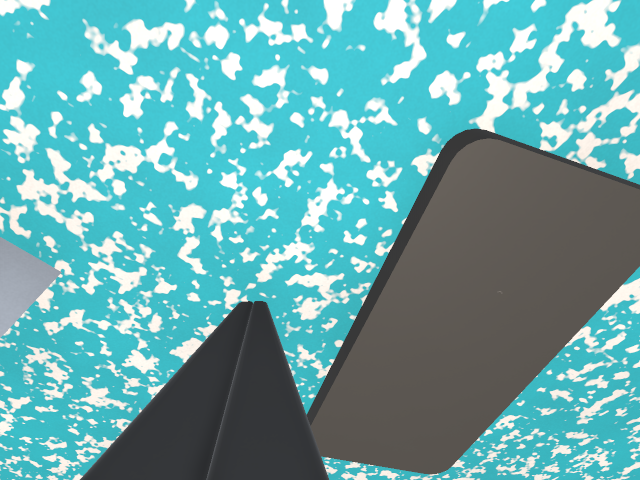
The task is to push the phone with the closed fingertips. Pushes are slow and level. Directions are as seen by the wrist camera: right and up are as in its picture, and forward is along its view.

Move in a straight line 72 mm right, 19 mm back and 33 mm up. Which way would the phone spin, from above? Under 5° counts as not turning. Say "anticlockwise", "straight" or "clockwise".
clockwise

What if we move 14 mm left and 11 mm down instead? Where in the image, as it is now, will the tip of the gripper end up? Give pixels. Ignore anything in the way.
[212, 338]
